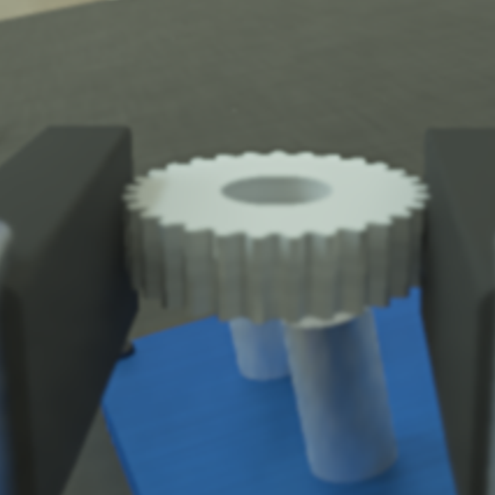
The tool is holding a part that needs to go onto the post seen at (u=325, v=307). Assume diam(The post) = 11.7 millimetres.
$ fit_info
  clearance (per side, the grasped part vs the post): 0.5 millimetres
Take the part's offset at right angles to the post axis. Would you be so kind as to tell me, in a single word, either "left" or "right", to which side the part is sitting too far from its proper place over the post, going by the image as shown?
left
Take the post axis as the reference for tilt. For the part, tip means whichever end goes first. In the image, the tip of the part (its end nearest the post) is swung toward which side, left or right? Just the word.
left
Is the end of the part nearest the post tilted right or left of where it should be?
left
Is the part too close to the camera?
Yes.
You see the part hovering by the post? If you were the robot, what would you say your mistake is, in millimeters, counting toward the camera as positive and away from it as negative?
+13.5 mm
